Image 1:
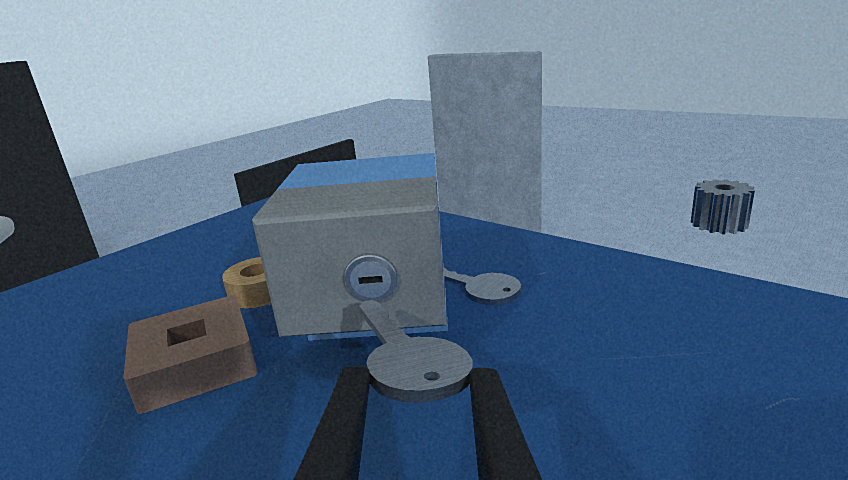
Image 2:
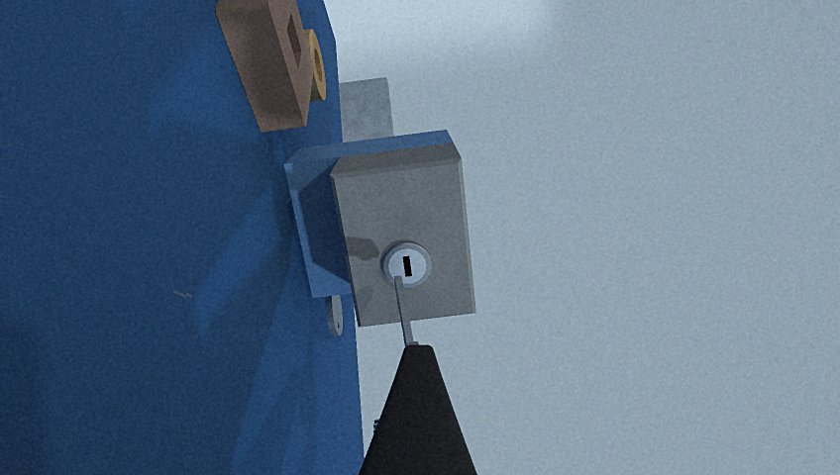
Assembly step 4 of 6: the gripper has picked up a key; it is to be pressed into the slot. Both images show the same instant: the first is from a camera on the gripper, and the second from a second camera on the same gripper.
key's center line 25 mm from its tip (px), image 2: (407, 335)
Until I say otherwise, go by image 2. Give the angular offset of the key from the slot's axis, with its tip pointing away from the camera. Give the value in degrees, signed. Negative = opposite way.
-23
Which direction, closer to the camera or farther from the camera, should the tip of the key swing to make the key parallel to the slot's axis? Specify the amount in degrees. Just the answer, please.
farther, 23°
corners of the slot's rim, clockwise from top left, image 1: (358, 277), (382, 275), (382, 282), (359, 283)
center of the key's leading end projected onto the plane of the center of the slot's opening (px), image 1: (371, 289)
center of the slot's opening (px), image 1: (370, 279)
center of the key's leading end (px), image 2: (397, 278)
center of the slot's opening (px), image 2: (407, 266)
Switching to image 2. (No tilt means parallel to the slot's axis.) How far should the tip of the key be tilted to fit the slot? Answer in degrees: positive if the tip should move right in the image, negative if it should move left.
+8°
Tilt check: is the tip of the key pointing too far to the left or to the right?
left
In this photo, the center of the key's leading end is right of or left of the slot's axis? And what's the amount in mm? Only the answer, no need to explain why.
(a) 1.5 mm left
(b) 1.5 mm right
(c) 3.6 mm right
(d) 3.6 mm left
d
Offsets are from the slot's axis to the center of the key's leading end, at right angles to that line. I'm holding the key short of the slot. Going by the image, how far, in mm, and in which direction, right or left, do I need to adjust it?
3.6 mm, right
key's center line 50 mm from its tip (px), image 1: (429, 378)
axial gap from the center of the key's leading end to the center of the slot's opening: 9.6 mm
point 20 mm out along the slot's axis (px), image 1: (364, 310)
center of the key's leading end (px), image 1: (368, 303)
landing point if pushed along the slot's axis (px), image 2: (397, 267)
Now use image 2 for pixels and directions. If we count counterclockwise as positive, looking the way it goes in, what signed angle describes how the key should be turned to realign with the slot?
6°
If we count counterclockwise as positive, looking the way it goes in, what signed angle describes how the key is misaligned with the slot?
-6°
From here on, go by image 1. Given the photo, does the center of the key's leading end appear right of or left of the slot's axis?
right
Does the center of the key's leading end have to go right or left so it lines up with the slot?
left
